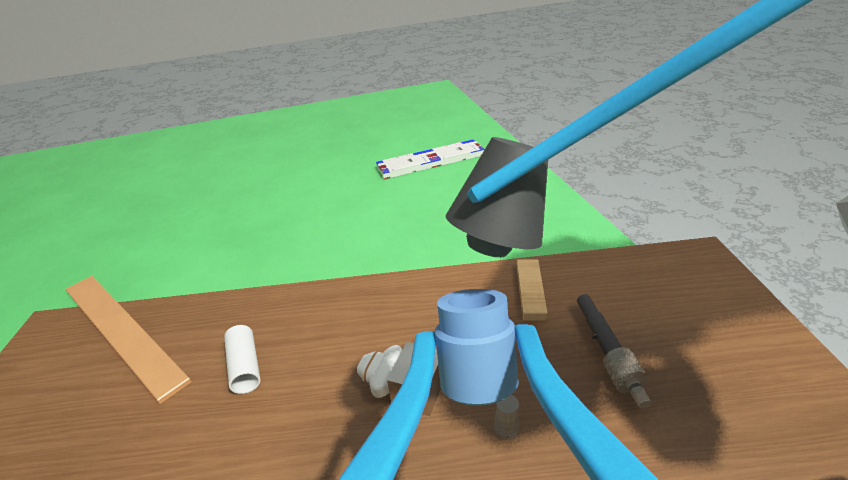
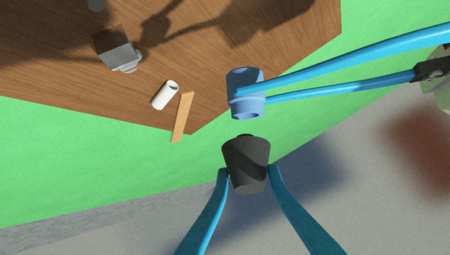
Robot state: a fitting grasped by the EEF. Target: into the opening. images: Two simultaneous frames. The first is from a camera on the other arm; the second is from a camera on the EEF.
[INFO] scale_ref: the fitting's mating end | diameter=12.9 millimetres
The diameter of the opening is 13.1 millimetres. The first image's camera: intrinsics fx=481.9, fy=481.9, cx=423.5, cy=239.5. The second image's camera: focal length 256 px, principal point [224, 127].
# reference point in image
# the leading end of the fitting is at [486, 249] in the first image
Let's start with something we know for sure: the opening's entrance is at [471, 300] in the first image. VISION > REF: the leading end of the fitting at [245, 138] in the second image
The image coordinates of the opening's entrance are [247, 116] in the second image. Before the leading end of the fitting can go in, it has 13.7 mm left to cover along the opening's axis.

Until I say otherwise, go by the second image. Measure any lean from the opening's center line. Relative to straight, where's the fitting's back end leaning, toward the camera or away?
It's leaning toward the camera.
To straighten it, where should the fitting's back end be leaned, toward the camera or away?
It should be leaned away from the camera.
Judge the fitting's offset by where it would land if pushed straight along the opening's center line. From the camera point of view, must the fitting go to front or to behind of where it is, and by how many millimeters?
To behind, 5 mm
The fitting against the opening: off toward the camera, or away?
toward the camera
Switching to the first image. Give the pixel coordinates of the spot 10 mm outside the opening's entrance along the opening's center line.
[468, 265]
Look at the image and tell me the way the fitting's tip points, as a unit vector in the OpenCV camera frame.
[-0.25, 0.92, 0.32]
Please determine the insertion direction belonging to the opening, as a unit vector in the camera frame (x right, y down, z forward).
[0.10, 0.97, 0.21]
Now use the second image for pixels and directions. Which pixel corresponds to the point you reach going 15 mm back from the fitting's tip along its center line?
[247, 163]
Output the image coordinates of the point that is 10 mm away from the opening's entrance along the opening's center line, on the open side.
[249, 133]
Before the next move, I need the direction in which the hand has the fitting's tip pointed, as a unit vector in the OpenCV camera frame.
[-0.03, -0.85, 0.53]
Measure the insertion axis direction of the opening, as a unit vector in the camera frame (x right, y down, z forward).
[-0.07, -0.98, 0.19]
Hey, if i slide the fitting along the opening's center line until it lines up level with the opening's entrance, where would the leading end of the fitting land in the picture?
[243, 114]
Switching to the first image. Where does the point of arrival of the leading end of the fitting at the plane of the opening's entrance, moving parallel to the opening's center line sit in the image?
[490, 296]
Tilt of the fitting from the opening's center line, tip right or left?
Left
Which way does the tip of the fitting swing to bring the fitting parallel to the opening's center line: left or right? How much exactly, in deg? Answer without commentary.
21° right
